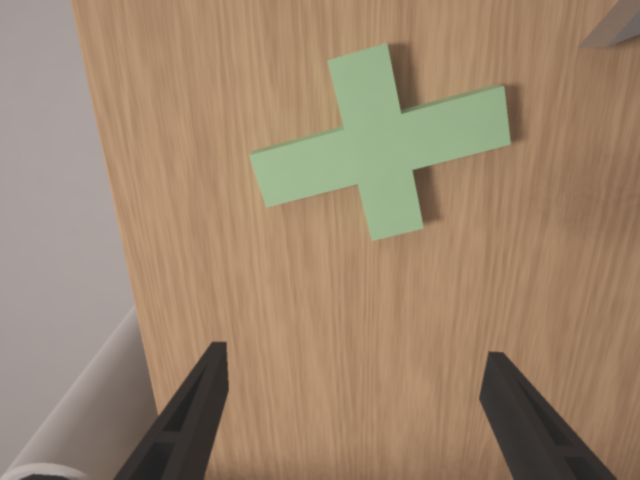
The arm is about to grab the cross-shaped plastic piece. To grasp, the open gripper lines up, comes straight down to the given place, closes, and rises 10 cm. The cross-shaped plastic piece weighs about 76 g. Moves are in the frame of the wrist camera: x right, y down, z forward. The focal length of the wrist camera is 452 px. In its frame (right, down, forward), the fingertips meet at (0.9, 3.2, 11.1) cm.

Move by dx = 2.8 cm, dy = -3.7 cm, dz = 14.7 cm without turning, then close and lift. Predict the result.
It's held firmly, and lifts cleanly.
